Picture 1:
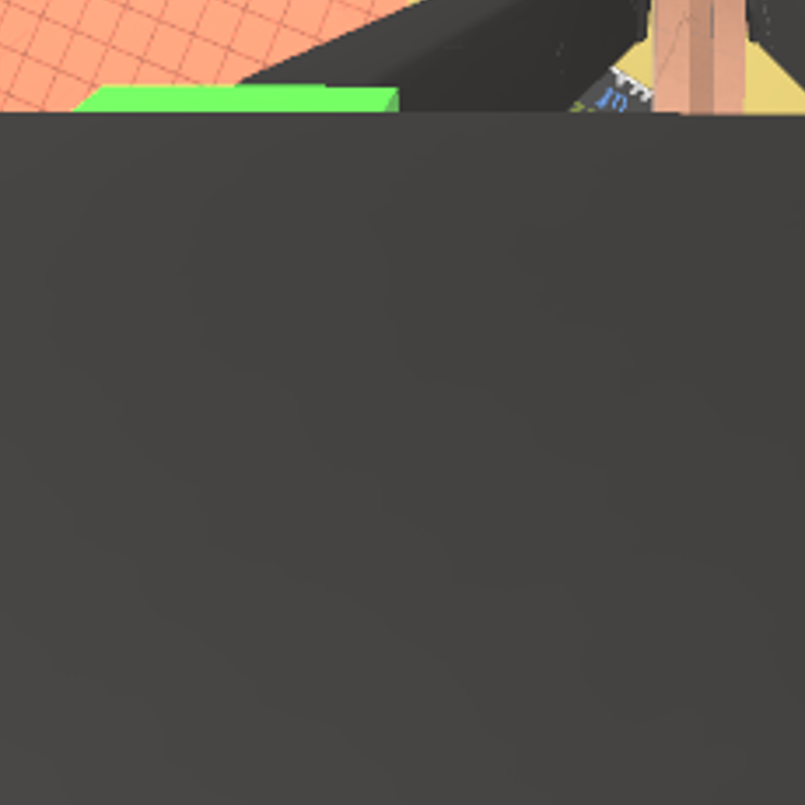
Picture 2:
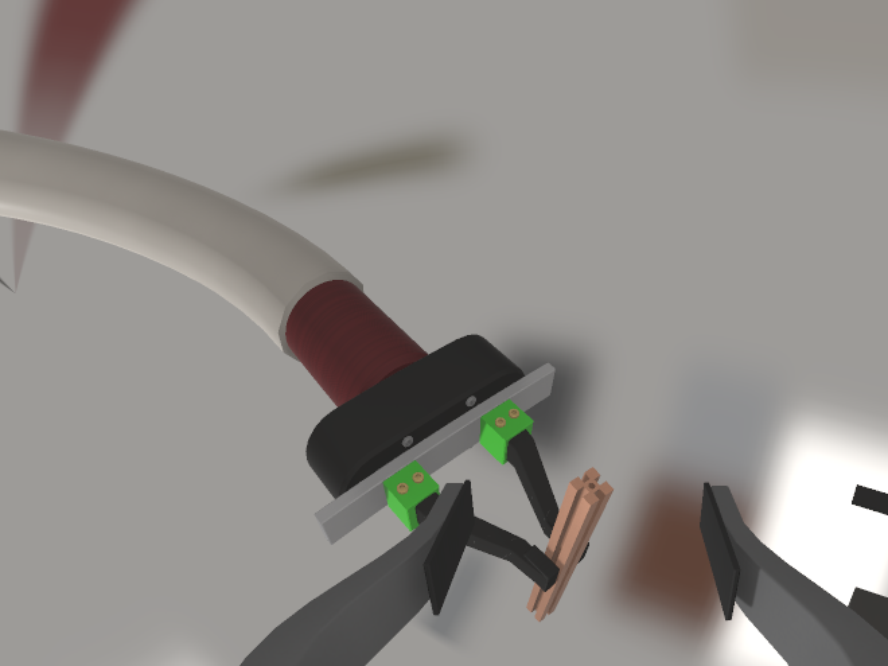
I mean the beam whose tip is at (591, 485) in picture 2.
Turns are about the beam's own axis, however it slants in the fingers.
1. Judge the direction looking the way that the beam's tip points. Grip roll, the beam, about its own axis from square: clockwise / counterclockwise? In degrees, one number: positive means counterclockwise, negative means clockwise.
+4
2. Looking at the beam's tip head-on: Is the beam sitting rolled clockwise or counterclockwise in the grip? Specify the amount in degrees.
clockwise, 4°
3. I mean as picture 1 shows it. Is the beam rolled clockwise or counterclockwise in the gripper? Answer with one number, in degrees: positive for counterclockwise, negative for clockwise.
+4
